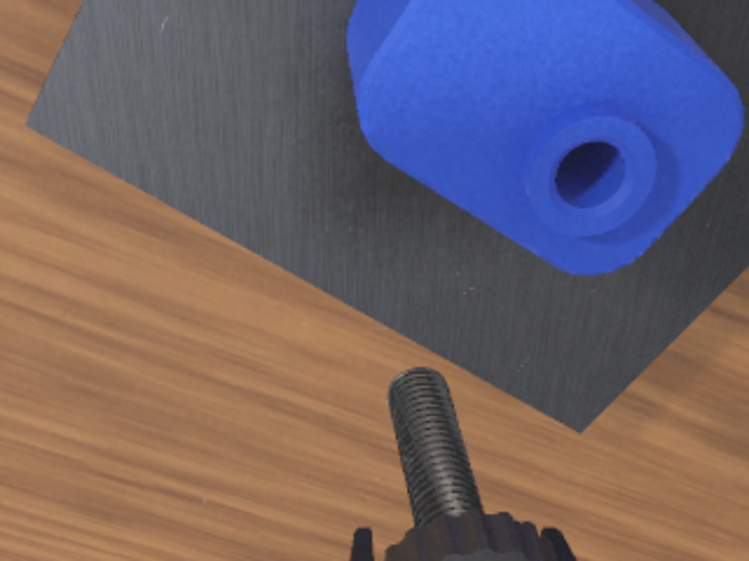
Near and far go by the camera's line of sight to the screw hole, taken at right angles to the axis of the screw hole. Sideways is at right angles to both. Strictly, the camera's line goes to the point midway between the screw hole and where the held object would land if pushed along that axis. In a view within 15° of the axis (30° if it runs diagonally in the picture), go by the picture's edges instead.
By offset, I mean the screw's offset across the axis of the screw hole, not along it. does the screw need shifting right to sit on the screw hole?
yes
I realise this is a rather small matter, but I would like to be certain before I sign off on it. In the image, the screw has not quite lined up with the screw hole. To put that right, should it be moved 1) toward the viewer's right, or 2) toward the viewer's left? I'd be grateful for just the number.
1
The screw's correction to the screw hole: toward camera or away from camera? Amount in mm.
Toward camera, 14.9 mm.
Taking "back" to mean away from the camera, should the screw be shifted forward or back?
forward
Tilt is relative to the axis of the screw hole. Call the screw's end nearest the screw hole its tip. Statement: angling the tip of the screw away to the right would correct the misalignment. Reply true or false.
true
